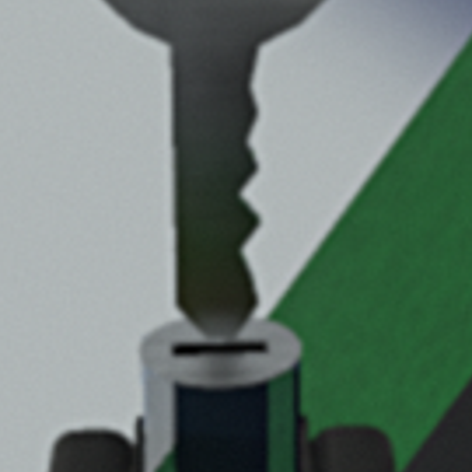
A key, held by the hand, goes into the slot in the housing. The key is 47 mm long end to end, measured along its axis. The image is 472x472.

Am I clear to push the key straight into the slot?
Yes. It's lined up and straight, so slide it straight in.
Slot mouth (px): (219, 348)
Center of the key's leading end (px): (221, 333)
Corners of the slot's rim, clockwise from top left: (171, 344), (266, 340), (269, 353), (172, 357)
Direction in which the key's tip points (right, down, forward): [0.01, 0.96, 0.28]
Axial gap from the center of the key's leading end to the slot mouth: 1.3 mm
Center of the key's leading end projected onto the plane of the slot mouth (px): (221, 348)
